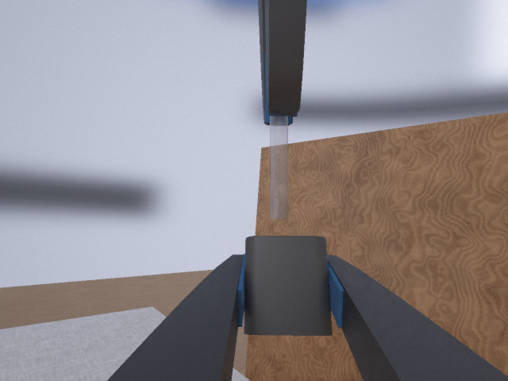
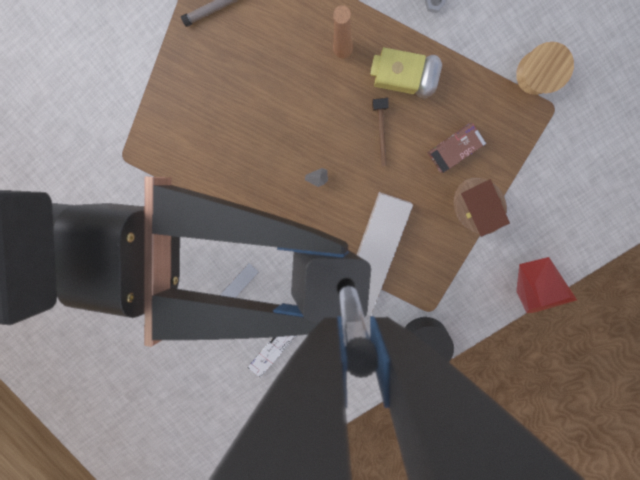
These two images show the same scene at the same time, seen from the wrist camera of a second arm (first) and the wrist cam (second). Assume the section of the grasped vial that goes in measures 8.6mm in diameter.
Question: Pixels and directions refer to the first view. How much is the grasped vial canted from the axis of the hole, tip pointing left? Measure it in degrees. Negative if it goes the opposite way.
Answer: 1

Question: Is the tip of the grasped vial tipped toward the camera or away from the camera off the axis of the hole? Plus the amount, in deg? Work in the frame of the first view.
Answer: Away, 15°

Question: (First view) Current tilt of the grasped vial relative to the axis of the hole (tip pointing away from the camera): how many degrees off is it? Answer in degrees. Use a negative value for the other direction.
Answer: 15

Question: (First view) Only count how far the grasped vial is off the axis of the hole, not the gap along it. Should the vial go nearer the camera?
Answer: No
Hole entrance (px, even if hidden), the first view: [279, 245]
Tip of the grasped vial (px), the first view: [279, 219]
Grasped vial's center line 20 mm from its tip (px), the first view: [279, 177]
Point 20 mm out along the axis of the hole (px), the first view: [278, 203]
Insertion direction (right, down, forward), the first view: [-0.01, 0.94, -0.34]
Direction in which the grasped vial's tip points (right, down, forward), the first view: [0.00, 1.00, -0.09]
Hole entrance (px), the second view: [346, 287]
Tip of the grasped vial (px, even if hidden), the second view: [348, 294]
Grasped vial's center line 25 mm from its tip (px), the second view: [351, 311]
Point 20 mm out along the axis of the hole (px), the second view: [359, 299]
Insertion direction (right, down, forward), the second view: [-0.24, -0.16, 0.96]
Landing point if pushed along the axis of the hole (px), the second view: [341, 288]
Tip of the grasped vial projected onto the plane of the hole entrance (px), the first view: [279, 244]
